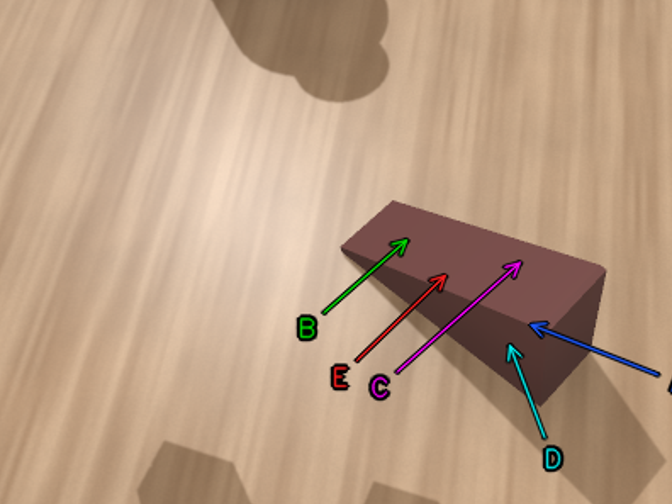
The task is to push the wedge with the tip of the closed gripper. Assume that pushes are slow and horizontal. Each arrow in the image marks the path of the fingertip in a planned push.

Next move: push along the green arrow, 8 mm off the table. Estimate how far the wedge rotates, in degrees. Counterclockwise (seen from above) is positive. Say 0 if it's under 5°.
-28
